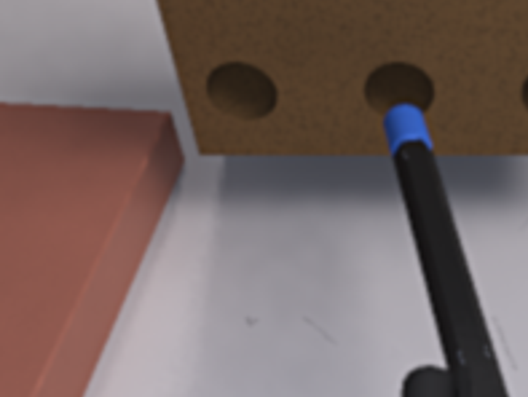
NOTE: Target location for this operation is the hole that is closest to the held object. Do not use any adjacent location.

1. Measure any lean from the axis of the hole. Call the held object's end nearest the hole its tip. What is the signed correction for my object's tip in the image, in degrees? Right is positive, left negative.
12°
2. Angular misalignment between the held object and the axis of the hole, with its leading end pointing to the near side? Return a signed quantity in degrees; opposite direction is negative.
-3
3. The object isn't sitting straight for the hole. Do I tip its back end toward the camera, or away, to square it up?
Away
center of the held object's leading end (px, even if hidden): (402, 119)
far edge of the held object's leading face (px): (401, 131)
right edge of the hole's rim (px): (434, 94)
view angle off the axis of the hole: 37°
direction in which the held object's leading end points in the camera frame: [-0.21, -0.72, 0.67]
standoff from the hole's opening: 10.6 mm
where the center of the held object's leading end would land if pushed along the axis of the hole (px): (404, 88)
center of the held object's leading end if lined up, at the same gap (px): (397, 122)
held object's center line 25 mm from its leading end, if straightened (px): (397, 202)
